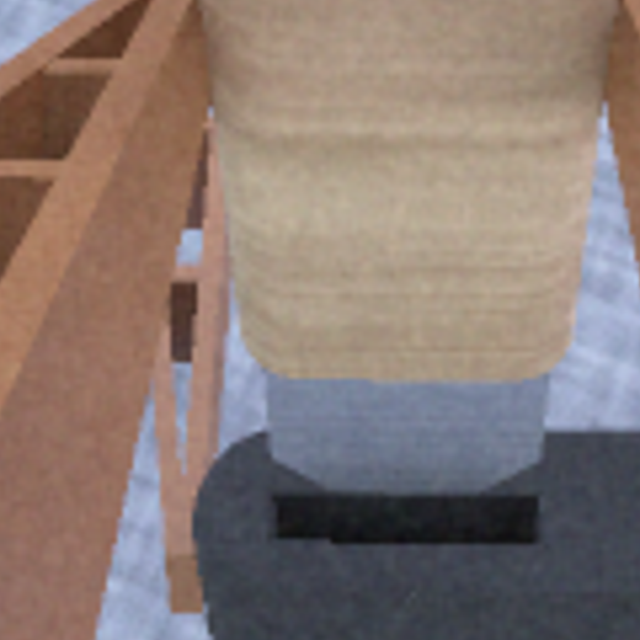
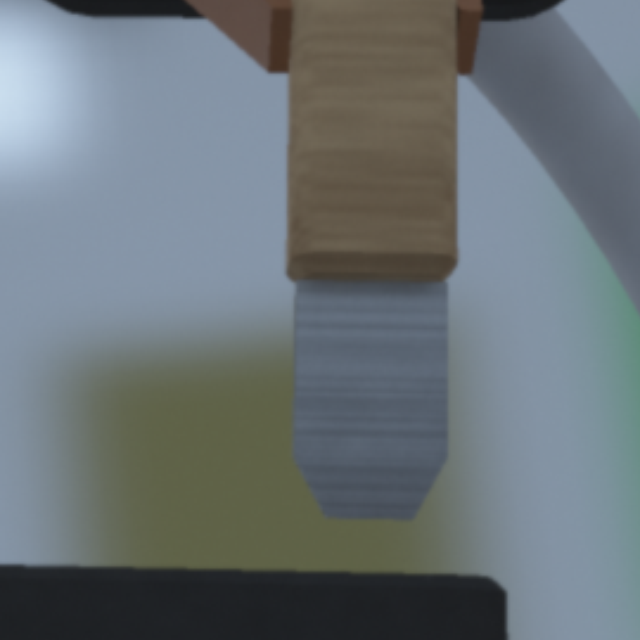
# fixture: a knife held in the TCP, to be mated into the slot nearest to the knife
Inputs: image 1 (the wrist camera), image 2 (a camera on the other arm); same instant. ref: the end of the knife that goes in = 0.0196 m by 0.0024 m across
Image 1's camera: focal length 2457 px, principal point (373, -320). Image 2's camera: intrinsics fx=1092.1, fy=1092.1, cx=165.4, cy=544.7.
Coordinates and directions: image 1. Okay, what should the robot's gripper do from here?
It's lined up and straight, so slide it straight in.
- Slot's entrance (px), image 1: (405, 517)
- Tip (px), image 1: (405, 484)
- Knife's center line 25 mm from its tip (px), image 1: (406, 345)
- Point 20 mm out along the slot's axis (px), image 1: (406, 414)
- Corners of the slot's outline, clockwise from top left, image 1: (272, 492), (539, 495), (541, 543), (270, 540)
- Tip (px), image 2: (369, 518)
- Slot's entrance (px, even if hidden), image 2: (369, 576)
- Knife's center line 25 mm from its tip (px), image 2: (370, 328)
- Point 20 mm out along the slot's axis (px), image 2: (370, 422)
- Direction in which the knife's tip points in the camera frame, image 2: [-0.02, 0.99, -0.12]
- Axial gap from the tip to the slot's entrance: 7.5 mm
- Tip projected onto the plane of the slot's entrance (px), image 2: (369, 577)
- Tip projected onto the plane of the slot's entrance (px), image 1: (405, 521)
